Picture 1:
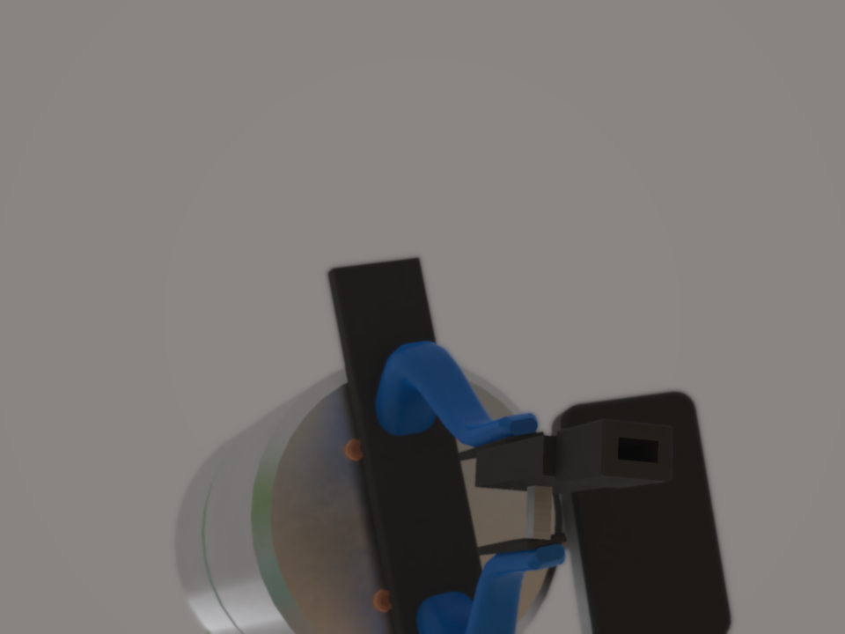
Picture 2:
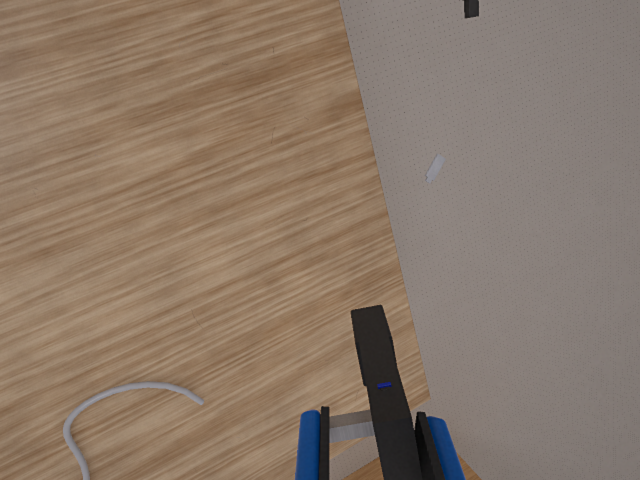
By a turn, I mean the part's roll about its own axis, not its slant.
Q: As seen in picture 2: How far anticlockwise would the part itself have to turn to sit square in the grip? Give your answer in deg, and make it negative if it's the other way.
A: -14.5
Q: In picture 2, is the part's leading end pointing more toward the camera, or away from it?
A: away
